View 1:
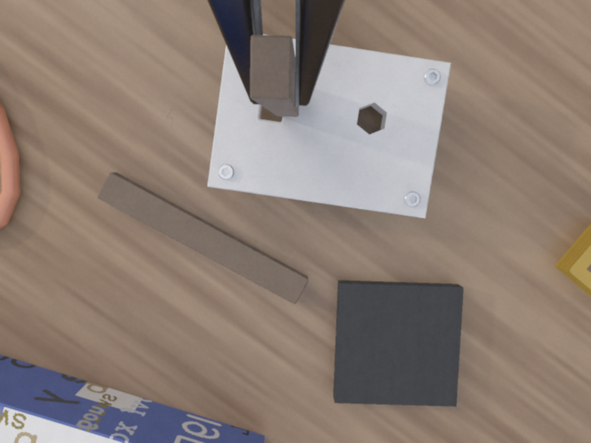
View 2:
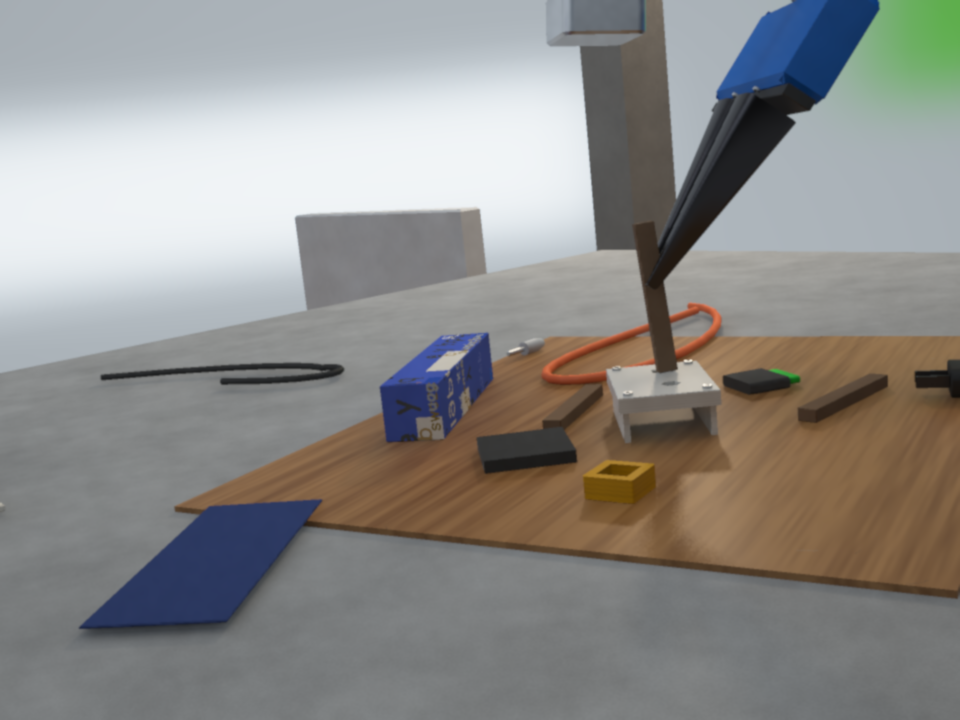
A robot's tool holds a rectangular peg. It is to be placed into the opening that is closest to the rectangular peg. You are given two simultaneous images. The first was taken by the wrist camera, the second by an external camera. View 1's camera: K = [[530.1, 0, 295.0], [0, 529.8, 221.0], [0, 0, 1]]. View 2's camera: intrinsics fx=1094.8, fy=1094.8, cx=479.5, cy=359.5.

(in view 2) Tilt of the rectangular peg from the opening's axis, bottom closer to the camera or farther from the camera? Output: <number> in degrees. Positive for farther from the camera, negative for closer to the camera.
-1
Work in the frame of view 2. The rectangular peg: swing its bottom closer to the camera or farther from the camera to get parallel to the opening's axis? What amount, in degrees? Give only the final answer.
Farther, 1°
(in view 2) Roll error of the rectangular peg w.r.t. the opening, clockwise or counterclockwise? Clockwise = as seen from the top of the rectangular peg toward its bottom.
Counterclockwise
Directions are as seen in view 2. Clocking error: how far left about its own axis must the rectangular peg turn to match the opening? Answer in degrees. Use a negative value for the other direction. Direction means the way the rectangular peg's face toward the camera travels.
7
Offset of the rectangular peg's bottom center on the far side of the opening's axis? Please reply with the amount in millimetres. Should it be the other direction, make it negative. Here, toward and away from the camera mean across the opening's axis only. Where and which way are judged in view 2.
-4
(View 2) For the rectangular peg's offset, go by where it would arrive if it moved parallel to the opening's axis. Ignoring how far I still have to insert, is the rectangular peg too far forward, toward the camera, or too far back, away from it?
It's too far forward.
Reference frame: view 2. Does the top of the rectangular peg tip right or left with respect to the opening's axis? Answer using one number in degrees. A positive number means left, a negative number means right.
5
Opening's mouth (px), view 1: (272, 103)
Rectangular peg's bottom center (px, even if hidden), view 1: (288, 99)
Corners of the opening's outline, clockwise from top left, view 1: (263, 84), (286, 88), (281, 122), (259, 118)
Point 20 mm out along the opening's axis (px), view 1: (270, 93)
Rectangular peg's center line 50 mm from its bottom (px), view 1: (280, 84)
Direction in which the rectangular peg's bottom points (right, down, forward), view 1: [0.02, -0.16, 0.99]
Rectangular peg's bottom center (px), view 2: (667, 370)
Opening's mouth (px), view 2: (662, 370)
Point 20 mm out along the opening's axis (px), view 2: (660, 334)
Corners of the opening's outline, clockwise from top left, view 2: (651, 370), (671, 368), (673, 370), (653, 372)
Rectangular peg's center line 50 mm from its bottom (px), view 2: (652, 279)
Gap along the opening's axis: 1 mm
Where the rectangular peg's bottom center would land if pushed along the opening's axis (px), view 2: (667, 371)
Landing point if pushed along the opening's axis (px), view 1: (288, 100)
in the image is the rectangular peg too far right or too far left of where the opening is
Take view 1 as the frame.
too far right
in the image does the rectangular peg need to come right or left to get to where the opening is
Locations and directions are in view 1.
left
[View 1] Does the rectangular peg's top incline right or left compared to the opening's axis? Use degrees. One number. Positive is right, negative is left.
-2
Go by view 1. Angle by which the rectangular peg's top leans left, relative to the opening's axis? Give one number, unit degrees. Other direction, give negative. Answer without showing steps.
2
